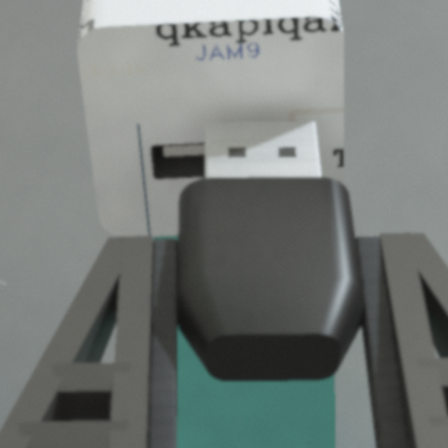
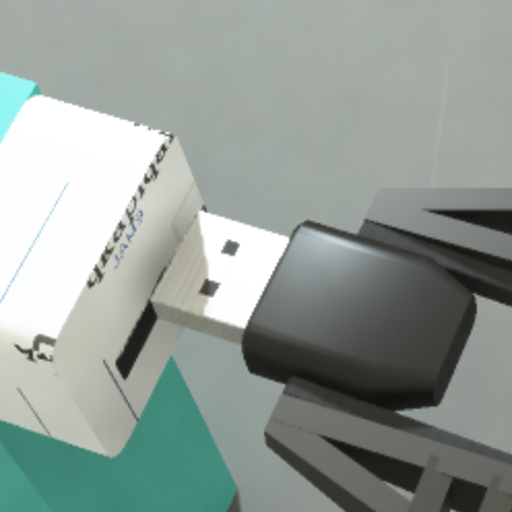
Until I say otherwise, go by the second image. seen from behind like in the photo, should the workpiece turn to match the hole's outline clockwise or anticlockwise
anticlockwise
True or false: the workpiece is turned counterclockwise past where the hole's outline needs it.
False
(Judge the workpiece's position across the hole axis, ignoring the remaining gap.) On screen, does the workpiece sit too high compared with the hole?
Yes
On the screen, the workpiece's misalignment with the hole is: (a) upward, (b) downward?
(a) upward
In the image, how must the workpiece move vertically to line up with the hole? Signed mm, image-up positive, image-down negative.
-7 mm
